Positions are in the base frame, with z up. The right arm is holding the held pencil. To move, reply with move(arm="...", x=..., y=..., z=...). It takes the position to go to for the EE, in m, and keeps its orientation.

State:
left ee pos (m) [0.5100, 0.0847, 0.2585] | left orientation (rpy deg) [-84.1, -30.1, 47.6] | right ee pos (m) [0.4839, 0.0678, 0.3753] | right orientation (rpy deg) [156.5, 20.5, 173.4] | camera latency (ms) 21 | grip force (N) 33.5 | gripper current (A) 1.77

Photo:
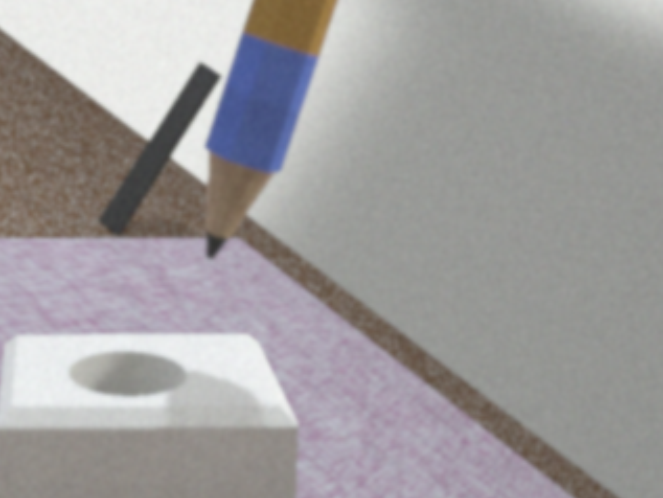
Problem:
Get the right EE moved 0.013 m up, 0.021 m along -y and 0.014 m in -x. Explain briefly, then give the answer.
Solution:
Now at [0.4839, 0.0678, 0.3753]
Move by [-0.0140, -0.0210, 0.0130]
x: 0.4839 - 0.0140 = 0.4699
y: 0.0678 - 0.0210 = 0.0468
z: 0.3753 + 0.0130 = 0.3883
So: move(arm="right", x=0.4699, y=0.0468, z=0.3883)
